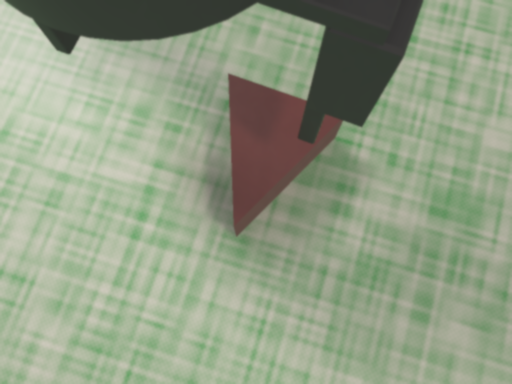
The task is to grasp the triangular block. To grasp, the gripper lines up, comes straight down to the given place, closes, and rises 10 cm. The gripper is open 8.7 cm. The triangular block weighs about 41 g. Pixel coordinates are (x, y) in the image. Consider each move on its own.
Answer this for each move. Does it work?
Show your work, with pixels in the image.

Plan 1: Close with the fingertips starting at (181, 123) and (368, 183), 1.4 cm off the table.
Way in: clear.
The fingers overlap it by 1.4 cm from their tips.
Width at the pads: 4.1 cm
Once gripped, the pads press on it about 25° from head-on.
Weight: about 41 g
Center of mass: (268, 147), 0.2 cm horizontally from the middle of where it's gripped
The pads can hold that.
Answer: Yes

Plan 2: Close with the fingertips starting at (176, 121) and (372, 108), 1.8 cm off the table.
Way in: clear.
The fingers overlap it by 1.0 cm from their tips.
Width at the pads: 4.9 cm
Once gripped, the pads press on it head-on.
Weight: about 41 g
Center of mass: (268, 147), 1.4 cm horizontally from the middle of where it's gripped
The pads can hold that.
Answer: Yes
